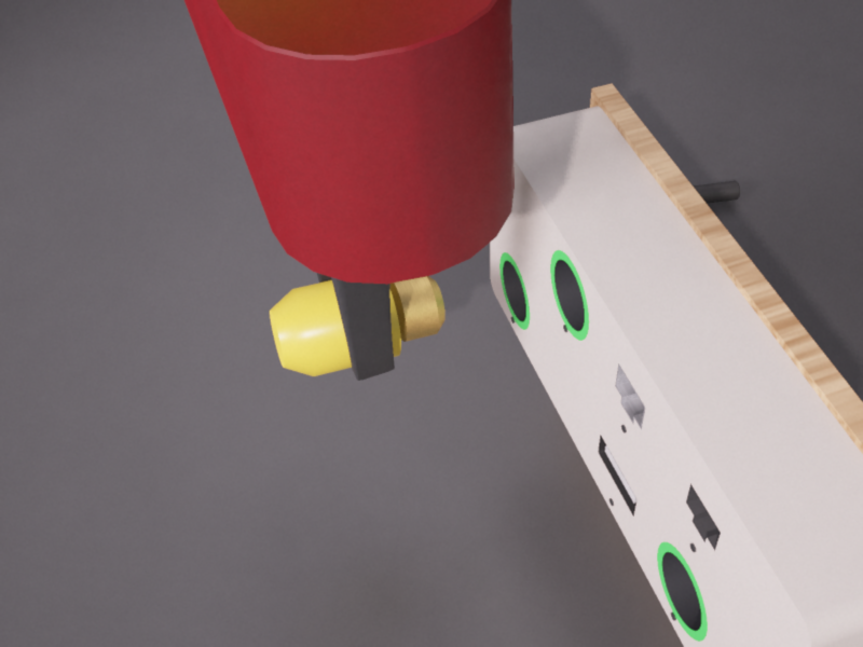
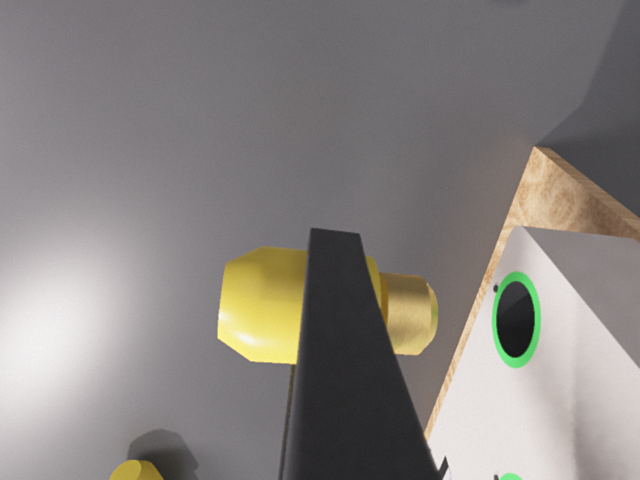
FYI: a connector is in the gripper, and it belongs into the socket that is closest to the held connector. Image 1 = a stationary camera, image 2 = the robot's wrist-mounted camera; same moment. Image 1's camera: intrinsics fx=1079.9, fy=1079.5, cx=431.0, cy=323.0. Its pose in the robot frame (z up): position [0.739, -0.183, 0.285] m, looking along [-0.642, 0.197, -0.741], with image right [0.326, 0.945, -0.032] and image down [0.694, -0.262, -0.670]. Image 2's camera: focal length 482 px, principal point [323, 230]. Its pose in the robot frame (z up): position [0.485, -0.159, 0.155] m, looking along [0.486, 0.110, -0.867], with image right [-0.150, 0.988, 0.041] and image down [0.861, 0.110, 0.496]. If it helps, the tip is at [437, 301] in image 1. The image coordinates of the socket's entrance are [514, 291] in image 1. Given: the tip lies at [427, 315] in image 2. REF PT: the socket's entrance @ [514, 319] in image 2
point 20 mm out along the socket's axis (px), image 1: [445, 310]
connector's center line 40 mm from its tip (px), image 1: [292, 335]
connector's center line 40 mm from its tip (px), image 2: [243, 301]
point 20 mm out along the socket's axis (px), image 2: [430, 311]
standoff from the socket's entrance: 22 mm
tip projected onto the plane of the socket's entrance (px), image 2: [521, 324]
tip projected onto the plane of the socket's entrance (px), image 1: [513, 280]

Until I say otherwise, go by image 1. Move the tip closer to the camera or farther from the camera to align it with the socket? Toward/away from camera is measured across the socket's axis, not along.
farther

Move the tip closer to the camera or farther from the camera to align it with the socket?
farther

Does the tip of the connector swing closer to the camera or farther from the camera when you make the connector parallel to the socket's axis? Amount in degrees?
closer, 1°

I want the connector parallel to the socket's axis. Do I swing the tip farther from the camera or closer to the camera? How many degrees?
closer, 1°

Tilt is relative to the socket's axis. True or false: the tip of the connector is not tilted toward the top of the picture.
True

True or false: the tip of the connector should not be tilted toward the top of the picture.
False
